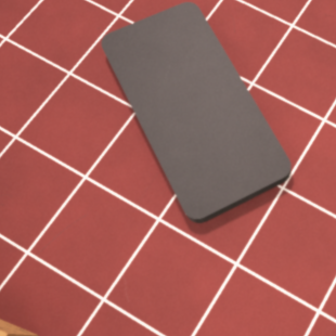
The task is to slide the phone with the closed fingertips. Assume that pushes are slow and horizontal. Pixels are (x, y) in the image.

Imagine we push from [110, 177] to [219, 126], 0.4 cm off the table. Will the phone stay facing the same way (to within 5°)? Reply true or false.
false
